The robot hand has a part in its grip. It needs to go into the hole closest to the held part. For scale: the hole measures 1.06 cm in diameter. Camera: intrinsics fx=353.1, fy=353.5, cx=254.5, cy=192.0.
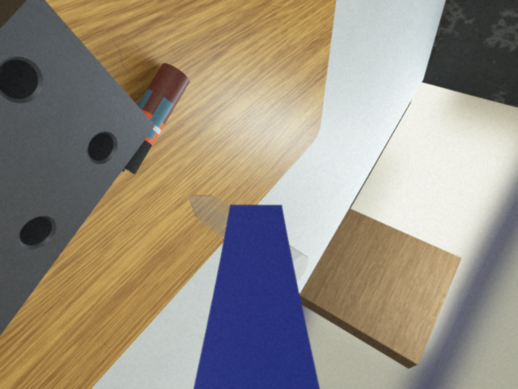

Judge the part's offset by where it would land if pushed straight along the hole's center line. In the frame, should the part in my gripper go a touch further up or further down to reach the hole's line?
up
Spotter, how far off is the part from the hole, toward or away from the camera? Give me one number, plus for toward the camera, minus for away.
-3 mm
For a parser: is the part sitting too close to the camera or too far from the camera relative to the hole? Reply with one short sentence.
It is too far from the camera.
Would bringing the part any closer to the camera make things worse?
No
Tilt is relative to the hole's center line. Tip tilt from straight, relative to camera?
12.5° away from the camera.
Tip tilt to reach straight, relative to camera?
12.5° toward the camera.
